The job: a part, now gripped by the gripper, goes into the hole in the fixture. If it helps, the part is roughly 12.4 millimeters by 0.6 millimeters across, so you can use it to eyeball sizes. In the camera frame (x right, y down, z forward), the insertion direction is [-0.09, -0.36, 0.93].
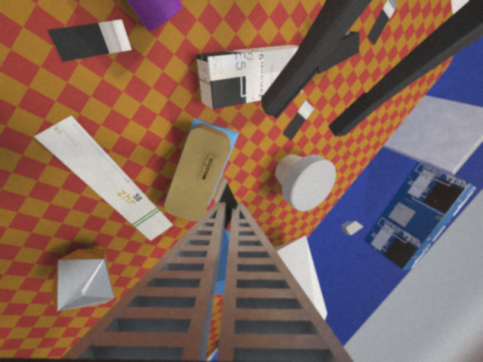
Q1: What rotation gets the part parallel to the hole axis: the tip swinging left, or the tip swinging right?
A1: right
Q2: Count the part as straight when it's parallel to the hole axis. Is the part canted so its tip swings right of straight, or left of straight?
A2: Left
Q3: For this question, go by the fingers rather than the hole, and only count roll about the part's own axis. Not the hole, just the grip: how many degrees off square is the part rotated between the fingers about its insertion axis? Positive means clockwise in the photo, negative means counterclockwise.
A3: 24°
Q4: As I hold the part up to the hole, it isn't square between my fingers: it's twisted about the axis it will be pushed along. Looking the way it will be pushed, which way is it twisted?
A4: Clockwise
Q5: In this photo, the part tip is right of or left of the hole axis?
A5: right
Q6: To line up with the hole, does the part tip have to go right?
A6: no
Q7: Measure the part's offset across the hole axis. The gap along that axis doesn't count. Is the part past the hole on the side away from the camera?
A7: Yes
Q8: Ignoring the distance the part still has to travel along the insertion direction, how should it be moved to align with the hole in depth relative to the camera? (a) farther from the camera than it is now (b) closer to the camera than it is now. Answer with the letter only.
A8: b
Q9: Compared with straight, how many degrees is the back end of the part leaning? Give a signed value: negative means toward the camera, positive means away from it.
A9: +2°
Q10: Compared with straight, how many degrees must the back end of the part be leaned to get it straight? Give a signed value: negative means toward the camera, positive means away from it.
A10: -2°
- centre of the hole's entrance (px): (207, 169)
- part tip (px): (218, 185)
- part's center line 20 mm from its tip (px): (226, 205)
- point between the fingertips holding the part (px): (229, 207)
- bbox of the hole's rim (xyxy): [201, 157, 213, 179]
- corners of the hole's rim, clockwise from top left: (209, 157), (213, 159), (204, 179), (201, 178)
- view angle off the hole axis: 19 degrees
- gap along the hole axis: 22 mm
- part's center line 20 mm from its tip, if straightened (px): (218, 203)
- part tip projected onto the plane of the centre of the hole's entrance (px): (218, 171)
